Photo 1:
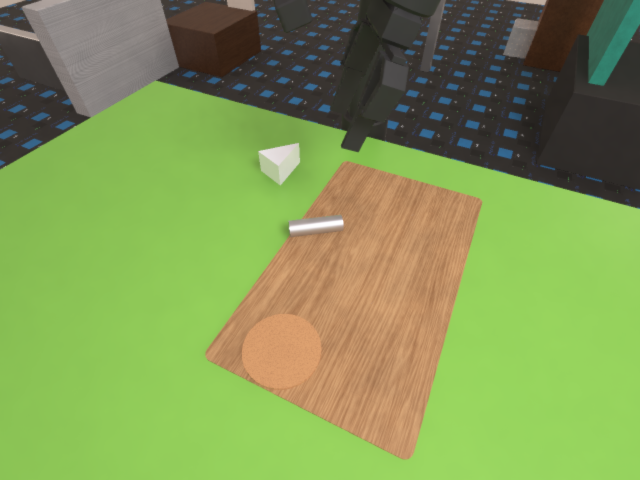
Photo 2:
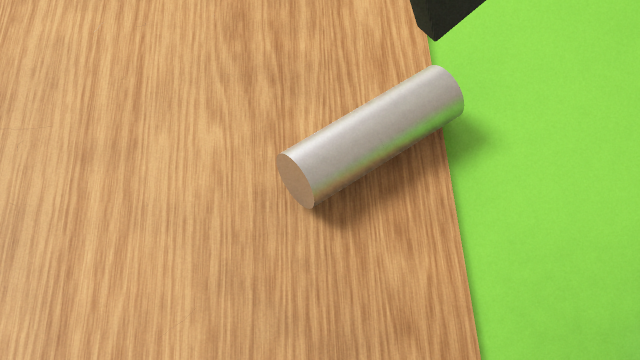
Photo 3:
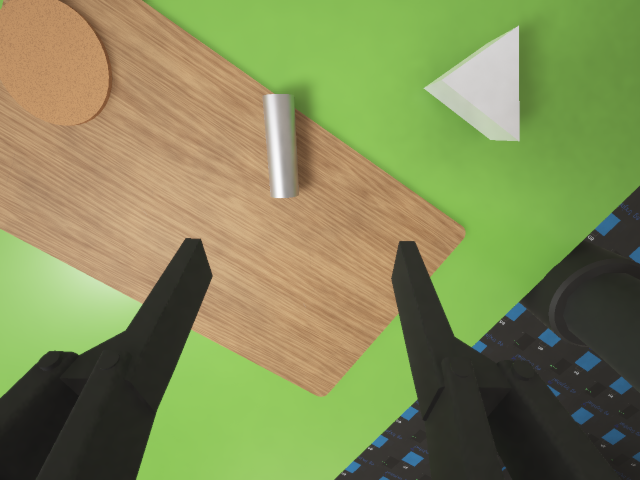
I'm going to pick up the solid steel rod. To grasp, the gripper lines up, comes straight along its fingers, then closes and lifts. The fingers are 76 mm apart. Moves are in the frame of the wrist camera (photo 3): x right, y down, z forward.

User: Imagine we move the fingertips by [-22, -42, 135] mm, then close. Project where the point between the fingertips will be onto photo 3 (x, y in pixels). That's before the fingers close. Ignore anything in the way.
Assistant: [284, 199]

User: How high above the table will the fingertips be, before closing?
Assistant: 6 mm

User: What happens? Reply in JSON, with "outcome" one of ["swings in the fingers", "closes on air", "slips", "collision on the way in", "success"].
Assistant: {"outcome": "success"}
